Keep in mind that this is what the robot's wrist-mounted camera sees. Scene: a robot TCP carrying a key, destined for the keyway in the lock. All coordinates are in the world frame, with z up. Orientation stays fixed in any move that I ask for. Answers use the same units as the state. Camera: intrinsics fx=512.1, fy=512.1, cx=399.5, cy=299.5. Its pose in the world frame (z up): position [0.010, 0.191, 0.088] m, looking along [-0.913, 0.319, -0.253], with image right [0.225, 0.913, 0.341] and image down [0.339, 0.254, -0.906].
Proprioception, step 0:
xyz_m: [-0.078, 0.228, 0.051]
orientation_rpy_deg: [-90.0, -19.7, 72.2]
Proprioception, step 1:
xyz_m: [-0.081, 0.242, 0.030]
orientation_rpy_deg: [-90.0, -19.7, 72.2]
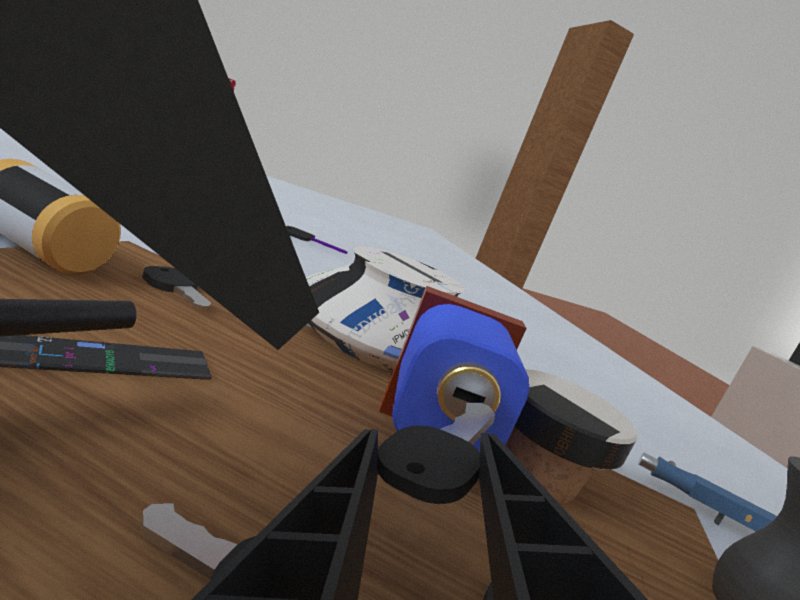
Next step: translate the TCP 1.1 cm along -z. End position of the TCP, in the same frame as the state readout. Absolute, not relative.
[-0.081, 0.242, 0.019]
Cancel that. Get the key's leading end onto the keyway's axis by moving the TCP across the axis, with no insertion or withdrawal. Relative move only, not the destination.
[-0.001, -0.004, 0.000]
